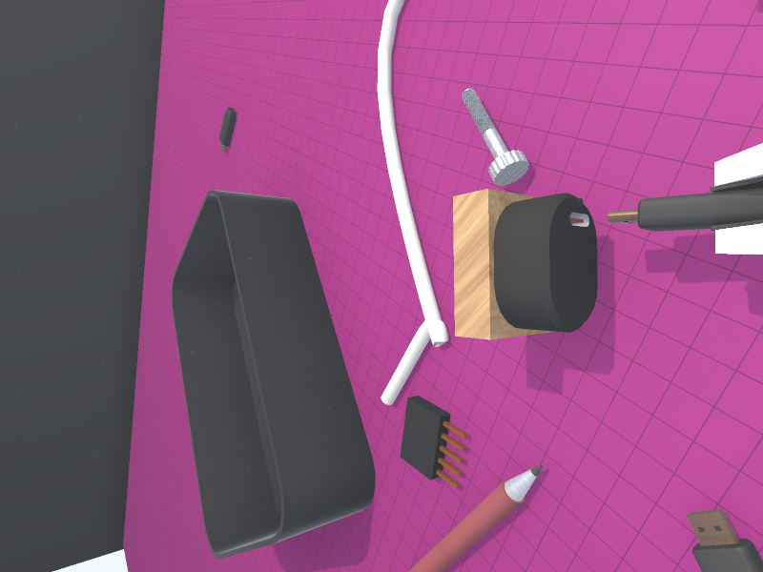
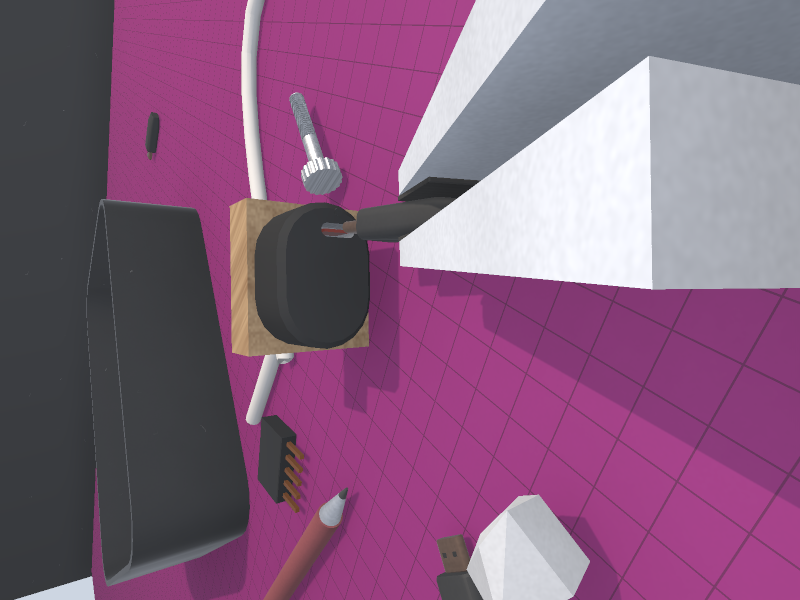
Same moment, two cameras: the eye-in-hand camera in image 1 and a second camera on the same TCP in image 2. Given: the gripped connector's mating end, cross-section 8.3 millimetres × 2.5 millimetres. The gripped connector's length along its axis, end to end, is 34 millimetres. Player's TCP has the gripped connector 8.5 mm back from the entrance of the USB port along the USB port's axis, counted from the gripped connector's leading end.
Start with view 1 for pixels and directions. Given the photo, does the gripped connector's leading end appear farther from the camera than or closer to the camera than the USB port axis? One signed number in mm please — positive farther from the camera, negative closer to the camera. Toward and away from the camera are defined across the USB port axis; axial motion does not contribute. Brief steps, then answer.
View 1: tip at (613, 217), USB port at (579, 219)
View 2: tip at (356, 228), USB port at (338, 230)
Let g be the gap along the axis, d the offset away from view 1's camera, and s the offset downward in view 1
s ≈ 0.6 mm
In view 1 it looks 7.3 mm out along the axis: 0.87 g + 0.49 d = 7.3
In view 2 it looks 4.1 mm out along the axis: 0.52 g + 0.85 d - 0.12 s = 4.1
Solving: g = 8.6 mm, d = -0.3 mm
=> -0.3

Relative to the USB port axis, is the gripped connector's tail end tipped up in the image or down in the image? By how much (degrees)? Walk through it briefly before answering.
Tip at (613, 217)
20 mm back along its center line: (715, 211)
If it were straight, that would be at (712, 205)
The difference has a component of 6.0 px down in the image
At about 4.91 px/mm, that's 6.0 / 4.91 = 1.2 mm
Its tail end leans asin(1.2 / 20) = 3° that way, so its tip points up in the image
=> down, 3°

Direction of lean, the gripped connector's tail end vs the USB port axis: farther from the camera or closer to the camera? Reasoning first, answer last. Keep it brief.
If it were straight, the gripped connector would be seen about 64° from end-on
It's seen about 70° from end-on
Its tail end leans 70 - 64 = 6° farther from the camera, so its tip points closer to the camera
=> farther
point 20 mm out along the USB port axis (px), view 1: (666, 208)
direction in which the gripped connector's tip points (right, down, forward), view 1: [-0.69, -0.04, 0.72]
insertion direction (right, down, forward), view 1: [-0.61, 0.01, 0.80]
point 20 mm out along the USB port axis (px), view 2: (386, 218)
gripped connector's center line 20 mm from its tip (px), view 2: (420, 221)
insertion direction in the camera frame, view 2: [-0.61, 0.01, 0.80]
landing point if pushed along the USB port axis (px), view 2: (337, 233)
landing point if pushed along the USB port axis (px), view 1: (579, 222)
